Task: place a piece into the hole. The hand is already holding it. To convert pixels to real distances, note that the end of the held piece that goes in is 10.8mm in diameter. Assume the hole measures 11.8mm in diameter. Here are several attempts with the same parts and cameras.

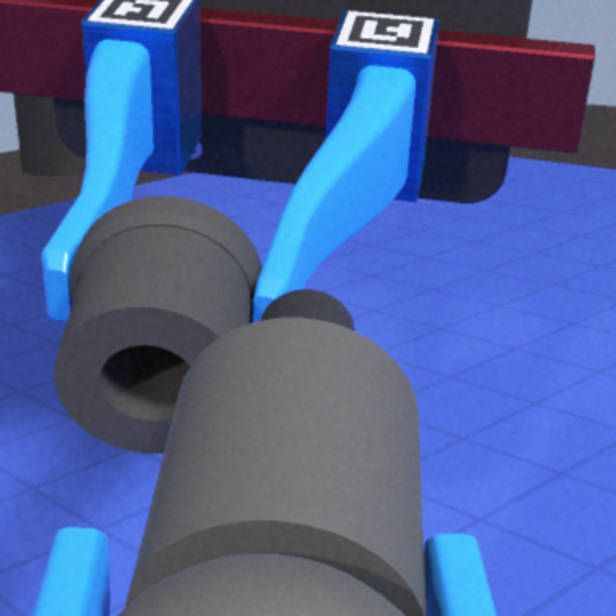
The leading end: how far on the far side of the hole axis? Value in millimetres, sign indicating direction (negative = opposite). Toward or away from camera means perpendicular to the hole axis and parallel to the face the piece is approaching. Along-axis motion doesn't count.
-13

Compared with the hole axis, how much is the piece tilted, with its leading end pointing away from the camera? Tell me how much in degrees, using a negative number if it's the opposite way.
2

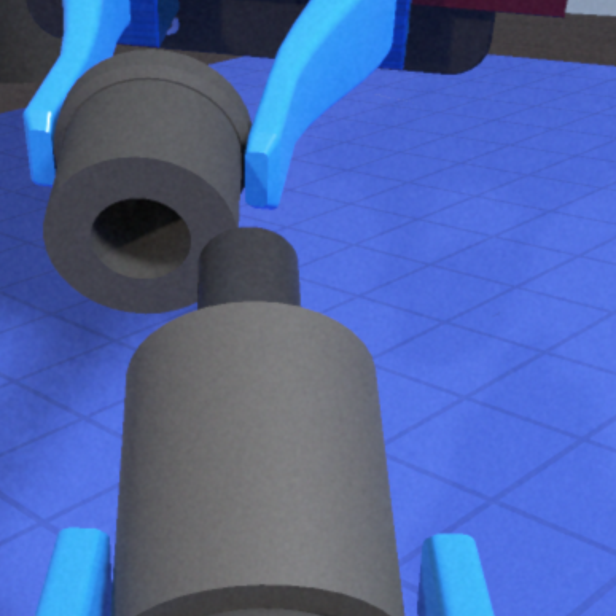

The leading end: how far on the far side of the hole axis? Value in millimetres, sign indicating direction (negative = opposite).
-6

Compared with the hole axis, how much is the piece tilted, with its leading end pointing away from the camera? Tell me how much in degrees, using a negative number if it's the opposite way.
-9

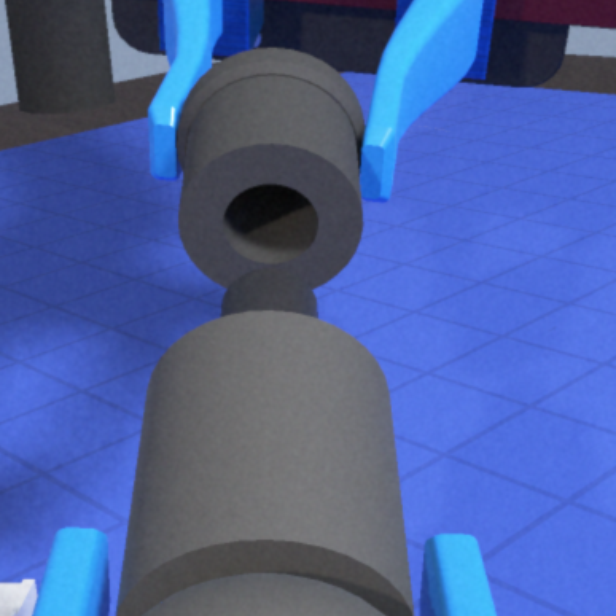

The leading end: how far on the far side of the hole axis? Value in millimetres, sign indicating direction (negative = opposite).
0

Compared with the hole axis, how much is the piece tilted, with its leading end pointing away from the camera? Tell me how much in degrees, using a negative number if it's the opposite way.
0

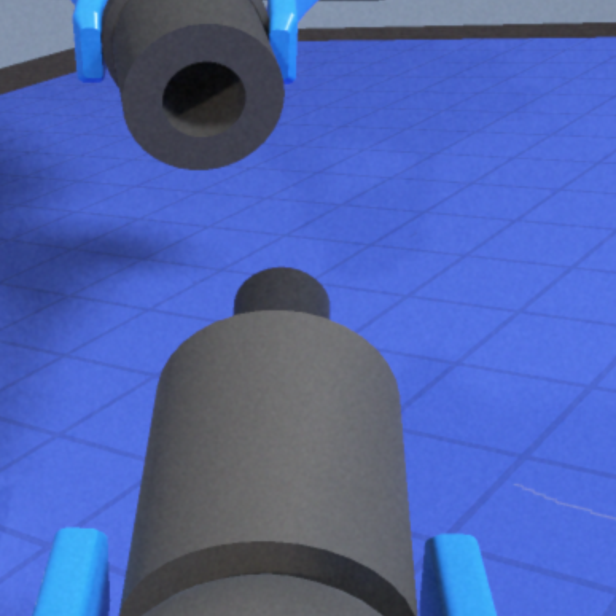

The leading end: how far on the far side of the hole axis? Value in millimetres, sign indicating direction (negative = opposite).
4

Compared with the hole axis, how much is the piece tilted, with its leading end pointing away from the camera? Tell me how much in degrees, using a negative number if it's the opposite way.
3

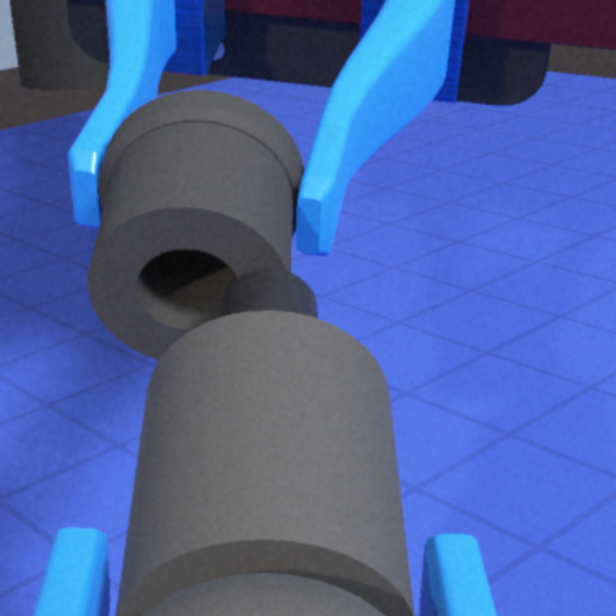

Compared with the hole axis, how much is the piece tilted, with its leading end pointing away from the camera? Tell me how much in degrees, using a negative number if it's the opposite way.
2
